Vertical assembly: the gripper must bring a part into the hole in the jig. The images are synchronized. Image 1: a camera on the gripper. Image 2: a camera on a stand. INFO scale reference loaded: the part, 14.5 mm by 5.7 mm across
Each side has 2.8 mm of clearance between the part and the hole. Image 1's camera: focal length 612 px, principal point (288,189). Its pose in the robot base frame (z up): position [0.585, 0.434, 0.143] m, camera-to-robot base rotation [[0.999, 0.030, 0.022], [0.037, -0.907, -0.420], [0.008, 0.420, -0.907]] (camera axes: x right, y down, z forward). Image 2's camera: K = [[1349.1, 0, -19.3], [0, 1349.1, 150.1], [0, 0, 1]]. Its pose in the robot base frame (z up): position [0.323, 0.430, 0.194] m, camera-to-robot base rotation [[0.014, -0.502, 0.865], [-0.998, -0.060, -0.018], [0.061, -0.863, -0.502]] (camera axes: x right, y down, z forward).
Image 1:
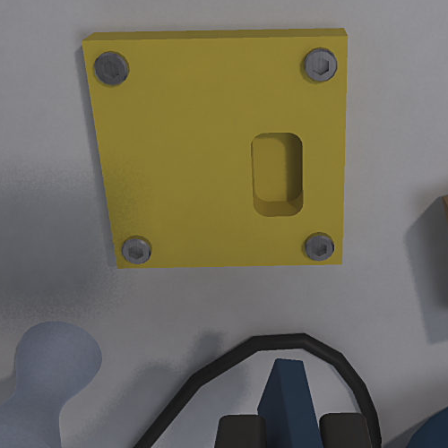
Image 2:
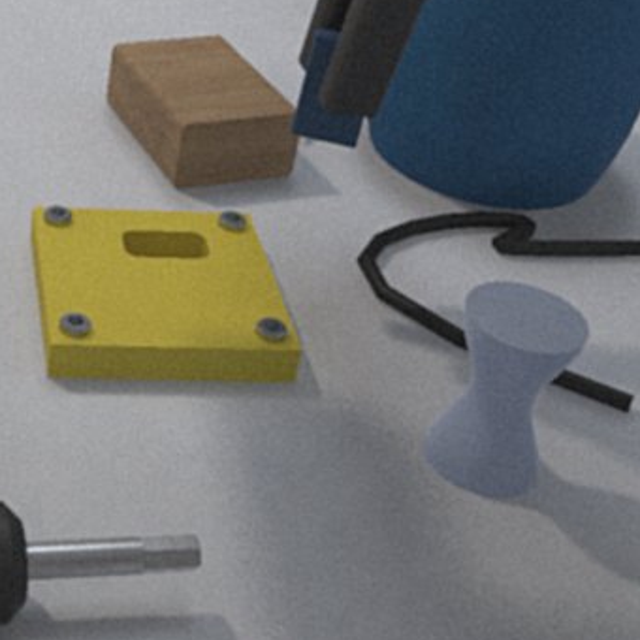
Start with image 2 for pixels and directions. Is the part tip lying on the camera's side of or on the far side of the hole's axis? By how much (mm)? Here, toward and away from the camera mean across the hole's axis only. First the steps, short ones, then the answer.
Image 2: tip at (322,138), hole at (165,244)
Image 1: tip at (279,383), hole at (277,175)
Let g be the gap along the axis, d the offset away from image 2's camera, and s the offset to the right in image 2
s ≈ 30.4 mm
In image 2 it looks 29.1 mm out along the axis: 0.84 g + 0.55 d - 0.03 s = 29.1
In image 1 it looks 1.2 mm across the axis (right is positive): 0.97 d - 0.25 s = 1.2
Solving: g = 29.8 mm, d = 9.1 mm
=> 9.1 mm to the far side

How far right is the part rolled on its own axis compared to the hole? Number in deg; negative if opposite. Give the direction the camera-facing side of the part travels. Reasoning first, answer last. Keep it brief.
Across its tip, its midline runs from (293,131) to (352,145)
Matched to the hole, that would run from (294,134) to (351,142)
So it's rolled about 17° left
=> -17

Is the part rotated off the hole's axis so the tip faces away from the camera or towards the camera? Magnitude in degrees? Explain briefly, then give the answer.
If it were straight, the part would be seen about 62° from end-on
It's seen about 72° from end-on
Its tail end leans 72 - 62 = 10° away from the camera, so its tip points towards the camera
=> 10° towards

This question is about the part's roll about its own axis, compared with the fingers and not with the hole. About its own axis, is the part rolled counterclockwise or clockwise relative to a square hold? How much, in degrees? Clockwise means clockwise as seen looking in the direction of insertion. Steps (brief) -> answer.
Across its tip, its midline runs from (293,131) to (352,145)
Square in the fingers, that would run from (294,134) to (351,142)
So it's rolled about 17° clockwise
=> 17° clockwise

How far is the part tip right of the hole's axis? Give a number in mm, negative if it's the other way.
+30.4

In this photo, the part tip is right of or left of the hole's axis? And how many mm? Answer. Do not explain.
30.4 mm right
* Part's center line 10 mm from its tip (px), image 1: (287,425)
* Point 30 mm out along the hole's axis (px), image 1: (275,244)
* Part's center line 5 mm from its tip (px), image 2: (328,117)
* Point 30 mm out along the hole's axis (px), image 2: (182,132)
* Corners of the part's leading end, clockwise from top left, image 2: (293,128), (352,142), (353,148), (292,134)
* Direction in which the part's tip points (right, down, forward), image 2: [-0.16, 0.92, 0.36]
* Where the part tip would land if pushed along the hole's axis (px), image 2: (299,248)
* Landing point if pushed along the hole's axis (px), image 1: (280,296)

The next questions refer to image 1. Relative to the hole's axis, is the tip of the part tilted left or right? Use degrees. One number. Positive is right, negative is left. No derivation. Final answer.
-9

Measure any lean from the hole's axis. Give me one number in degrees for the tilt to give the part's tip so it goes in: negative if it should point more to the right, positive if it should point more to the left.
-9°
